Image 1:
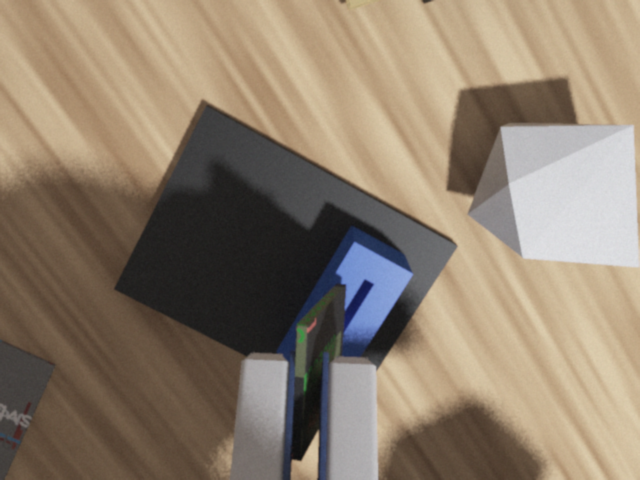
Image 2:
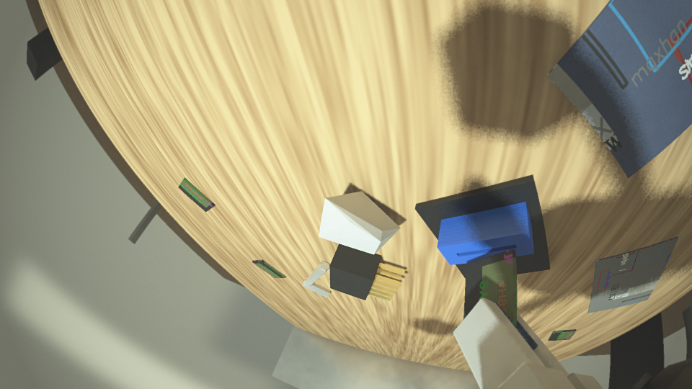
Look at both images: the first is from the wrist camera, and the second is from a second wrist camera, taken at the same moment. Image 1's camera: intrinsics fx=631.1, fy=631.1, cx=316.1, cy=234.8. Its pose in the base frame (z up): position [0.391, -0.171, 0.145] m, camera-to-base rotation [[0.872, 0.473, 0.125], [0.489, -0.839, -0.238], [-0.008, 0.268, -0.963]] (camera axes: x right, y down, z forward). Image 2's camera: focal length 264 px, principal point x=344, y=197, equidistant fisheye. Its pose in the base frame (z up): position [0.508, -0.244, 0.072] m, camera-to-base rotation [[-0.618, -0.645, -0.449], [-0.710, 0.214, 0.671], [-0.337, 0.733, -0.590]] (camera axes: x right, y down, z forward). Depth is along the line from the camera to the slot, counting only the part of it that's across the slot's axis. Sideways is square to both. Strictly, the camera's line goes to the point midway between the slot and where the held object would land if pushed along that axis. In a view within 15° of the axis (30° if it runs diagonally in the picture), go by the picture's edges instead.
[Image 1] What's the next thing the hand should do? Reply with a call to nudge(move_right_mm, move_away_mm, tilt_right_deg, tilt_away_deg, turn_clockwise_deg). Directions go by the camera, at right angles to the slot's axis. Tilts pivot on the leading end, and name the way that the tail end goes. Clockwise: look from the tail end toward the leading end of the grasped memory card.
nudge(0.8, -1.1, 13, 8, 27)
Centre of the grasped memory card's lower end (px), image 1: x=338, y=337
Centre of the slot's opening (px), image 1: x=341, y=326
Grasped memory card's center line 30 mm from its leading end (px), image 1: x=301, y=389
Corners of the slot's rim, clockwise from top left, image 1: x=364, y=278, x=374, y=284, x=319, y=373, x=309, y=368
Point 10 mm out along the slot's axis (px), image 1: x=342, y=346
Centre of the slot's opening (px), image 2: x=485, y=251
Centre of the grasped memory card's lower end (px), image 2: x=488, y=257
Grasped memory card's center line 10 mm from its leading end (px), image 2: x=489, y=283
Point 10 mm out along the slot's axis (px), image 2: x=484, y=274
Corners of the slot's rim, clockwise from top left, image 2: x=456, y=253, x=515, y=244, x=516, y=248, x=458, y=256
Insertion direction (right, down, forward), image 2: [0.34, -0.73, 0.59]
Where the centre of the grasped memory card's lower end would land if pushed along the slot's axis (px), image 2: x=489, y=250
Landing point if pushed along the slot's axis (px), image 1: x=338, y=331
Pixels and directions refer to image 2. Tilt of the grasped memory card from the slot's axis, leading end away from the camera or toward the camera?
Toward
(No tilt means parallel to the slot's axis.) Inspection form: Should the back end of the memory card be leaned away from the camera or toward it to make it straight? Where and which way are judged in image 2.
The back end should be leaned 15° toward the camera.
